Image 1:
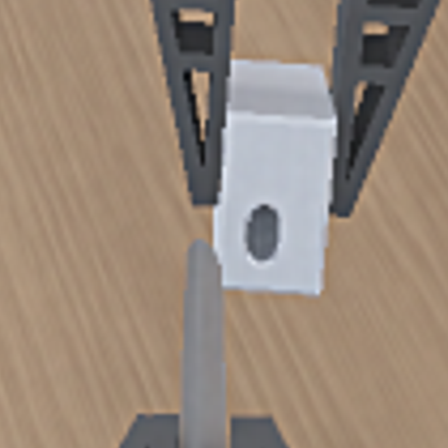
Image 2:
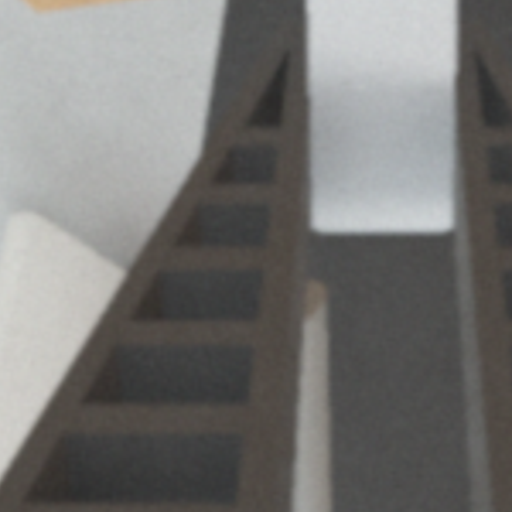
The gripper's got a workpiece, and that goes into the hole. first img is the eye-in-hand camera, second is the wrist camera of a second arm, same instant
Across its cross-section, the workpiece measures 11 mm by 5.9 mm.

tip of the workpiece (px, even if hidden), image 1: (204, 269)
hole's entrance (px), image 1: (263, 235)
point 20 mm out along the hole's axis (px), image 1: (266, 271)
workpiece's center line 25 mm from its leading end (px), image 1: (203, 324)
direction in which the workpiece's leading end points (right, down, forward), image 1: [0.01, -0.27, 0.96]
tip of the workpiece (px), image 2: (305, 299)
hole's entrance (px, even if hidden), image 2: (371, 151)
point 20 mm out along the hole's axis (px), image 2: (372, 258)
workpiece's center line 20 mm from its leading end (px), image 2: (308, 399)
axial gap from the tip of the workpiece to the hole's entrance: 26.4 mm
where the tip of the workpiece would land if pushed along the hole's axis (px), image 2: (302, 157)
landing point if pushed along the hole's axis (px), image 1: (204, 221)

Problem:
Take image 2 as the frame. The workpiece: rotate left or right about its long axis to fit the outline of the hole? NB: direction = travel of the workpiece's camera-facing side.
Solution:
right

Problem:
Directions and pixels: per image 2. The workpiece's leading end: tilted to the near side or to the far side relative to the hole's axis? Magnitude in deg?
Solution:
0.3° to the near side

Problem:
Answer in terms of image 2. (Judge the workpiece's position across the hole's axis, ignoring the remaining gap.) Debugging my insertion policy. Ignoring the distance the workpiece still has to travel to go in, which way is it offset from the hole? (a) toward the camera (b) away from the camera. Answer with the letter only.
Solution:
a

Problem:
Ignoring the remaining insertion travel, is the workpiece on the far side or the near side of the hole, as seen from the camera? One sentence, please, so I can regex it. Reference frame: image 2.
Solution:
It is on the near side.

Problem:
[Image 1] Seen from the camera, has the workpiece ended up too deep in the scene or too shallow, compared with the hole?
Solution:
Too shallow

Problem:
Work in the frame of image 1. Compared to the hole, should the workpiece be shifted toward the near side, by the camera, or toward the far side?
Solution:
Toward the far side, 3.1 mm.

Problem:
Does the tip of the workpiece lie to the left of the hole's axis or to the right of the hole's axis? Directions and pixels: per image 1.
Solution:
left

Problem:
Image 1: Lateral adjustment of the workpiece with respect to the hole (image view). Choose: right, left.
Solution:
Right
